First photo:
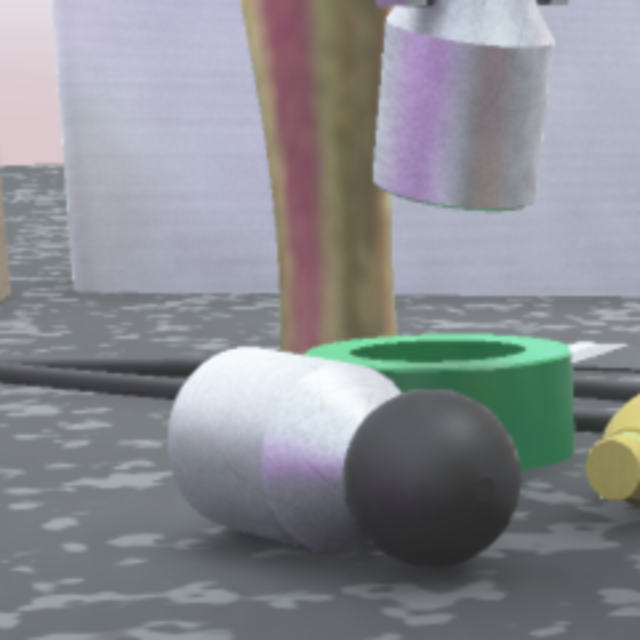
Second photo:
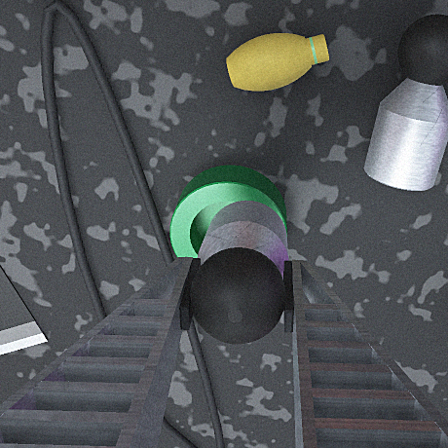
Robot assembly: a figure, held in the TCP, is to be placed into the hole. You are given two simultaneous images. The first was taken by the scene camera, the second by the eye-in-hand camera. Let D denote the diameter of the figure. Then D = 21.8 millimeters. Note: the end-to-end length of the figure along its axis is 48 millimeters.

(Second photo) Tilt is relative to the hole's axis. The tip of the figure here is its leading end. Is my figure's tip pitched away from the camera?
Yes.
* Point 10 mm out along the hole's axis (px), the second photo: [225, 252]
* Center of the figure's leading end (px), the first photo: [454, 192]
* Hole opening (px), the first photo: [438, 350]
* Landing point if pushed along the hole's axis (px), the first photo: [460, 362]
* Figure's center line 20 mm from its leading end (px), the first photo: [469, 37]
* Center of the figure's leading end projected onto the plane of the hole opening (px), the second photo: [250, 203]
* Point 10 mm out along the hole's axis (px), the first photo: [435, 278]

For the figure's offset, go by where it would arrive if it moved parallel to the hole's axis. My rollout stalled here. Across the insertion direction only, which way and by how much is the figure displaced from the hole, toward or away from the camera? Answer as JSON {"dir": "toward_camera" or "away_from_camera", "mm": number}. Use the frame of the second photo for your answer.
{"dir": "toward_camera", "mm": 12.5}

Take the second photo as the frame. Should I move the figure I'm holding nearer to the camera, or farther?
I should move it farther.
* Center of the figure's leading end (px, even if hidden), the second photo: [247, 238]
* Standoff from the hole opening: 22.5 mm
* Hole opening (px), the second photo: [228, 236]

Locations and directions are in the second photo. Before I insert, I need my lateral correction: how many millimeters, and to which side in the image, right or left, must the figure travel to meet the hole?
5.6 mm, left

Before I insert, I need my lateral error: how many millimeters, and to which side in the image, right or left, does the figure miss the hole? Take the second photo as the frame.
5.6 mm, right
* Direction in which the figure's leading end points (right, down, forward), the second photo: [0.00, -0.24, 0.97]
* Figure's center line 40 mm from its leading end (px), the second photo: [237, 298]
